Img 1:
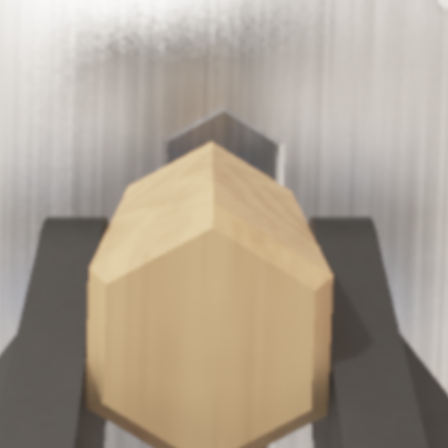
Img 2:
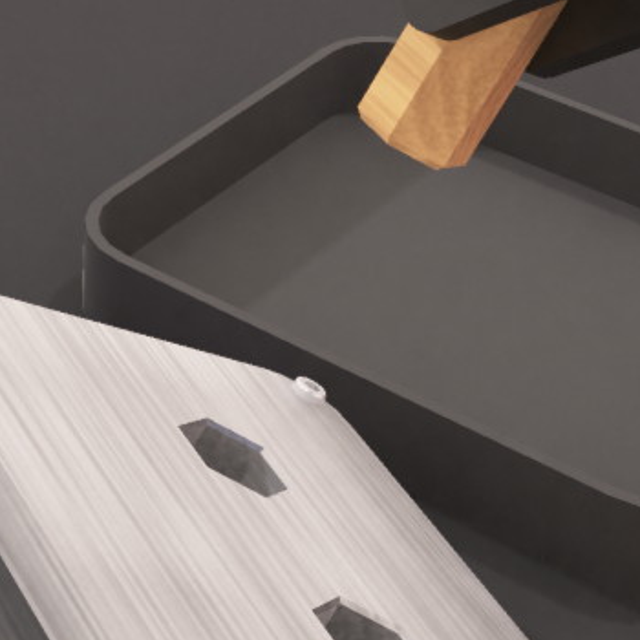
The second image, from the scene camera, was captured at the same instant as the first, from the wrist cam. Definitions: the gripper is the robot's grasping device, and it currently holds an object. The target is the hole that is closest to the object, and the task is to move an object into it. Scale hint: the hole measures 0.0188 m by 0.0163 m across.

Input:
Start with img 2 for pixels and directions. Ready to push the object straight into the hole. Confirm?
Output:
Not yet. Shift the object 3 mm right. Then guide it straight in.
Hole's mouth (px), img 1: (222, 176)
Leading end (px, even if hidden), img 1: (208, 233)
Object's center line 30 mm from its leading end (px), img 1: (208, 311)
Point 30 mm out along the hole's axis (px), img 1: (226, 211)
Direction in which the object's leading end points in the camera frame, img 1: [0.00, -0.04, 1.00]
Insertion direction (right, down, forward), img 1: [-0.01, -0.05, 1.00]
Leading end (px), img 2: (407, 143)
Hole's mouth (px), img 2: (236, 457)
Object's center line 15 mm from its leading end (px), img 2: (460, 55)
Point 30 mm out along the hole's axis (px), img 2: (337, 296)
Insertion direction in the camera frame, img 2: [-0.48, 0.83, 0.27]
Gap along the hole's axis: 55 mm
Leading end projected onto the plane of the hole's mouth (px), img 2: (218, 446)
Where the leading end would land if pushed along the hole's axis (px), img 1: (206, 161)

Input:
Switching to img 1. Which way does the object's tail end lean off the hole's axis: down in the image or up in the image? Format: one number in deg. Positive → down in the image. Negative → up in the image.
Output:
0
